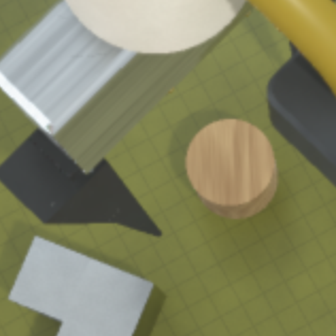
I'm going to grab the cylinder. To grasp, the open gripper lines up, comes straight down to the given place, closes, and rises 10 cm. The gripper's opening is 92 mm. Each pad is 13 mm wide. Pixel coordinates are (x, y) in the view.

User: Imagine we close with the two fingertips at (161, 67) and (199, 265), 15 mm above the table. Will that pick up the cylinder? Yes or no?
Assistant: No
